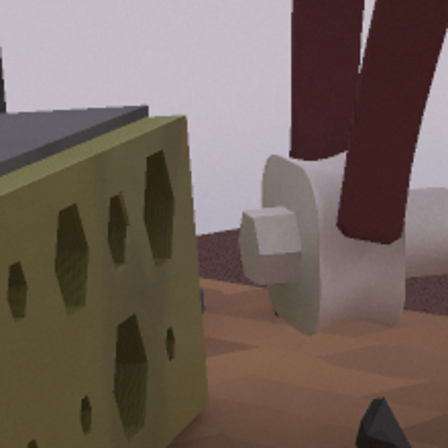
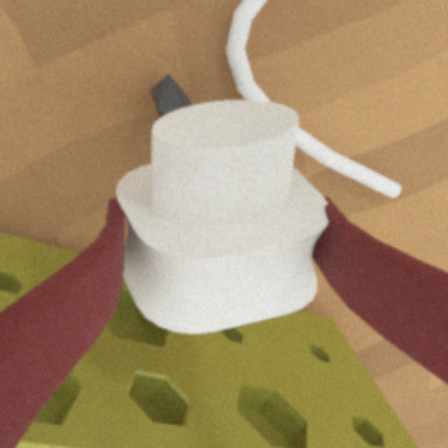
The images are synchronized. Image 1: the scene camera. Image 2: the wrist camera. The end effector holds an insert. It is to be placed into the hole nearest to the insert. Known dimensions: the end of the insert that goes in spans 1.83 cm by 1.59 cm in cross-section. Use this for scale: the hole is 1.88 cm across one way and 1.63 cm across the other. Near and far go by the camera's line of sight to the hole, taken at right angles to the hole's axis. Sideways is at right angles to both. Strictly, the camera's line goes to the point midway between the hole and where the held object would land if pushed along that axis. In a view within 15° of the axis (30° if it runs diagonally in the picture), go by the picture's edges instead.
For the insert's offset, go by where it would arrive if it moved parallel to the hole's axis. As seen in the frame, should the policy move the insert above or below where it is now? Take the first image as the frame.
Above
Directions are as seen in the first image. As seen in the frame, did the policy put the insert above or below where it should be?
Below
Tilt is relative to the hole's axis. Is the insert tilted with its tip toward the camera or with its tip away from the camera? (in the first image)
It's tilted 28.2° with its tip toward the camera.
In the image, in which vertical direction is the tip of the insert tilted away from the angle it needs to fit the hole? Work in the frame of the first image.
Down
